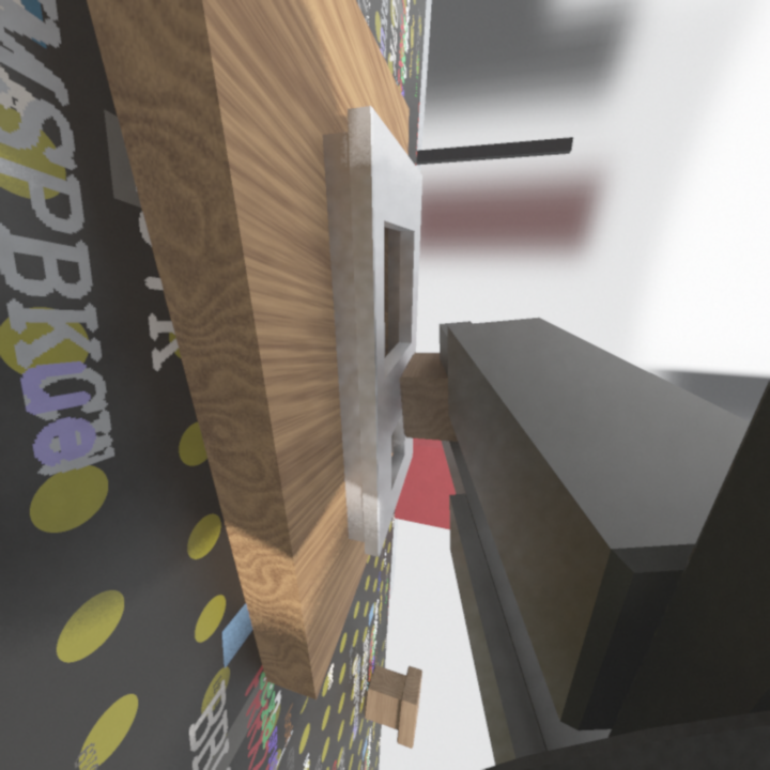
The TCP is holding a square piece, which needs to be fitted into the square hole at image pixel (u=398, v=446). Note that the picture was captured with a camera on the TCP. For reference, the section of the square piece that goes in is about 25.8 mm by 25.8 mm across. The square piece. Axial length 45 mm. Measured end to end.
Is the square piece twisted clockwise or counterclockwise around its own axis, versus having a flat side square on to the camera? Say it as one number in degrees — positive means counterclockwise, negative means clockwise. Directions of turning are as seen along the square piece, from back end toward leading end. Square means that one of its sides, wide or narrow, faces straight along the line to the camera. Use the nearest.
27
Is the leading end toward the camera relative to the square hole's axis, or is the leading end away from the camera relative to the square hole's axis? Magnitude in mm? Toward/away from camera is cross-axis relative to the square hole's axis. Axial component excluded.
Hard to tell from this view: somewhere between 14.0 mm toward and 4.0 mm toward. A closer look or another angle would help.
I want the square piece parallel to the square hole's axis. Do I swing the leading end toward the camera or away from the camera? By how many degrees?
toward, 2°
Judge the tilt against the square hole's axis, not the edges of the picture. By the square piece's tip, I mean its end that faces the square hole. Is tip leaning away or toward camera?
away
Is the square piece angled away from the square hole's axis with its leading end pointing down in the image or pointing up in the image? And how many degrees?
down, 4°
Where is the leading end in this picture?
(407, 393)
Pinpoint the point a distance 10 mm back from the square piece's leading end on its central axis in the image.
(432, 393)
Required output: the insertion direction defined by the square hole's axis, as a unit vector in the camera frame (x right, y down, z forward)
[-0.96, -0.10, 0.25]
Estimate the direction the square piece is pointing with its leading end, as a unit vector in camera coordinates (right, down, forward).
[-0.96, -0.03, 0.28]
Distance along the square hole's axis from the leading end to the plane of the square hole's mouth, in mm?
3.0 mm
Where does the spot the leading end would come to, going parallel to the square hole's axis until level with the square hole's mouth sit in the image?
(400, 392)
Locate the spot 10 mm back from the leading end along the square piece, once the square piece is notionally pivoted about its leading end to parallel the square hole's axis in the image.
(432, 395)
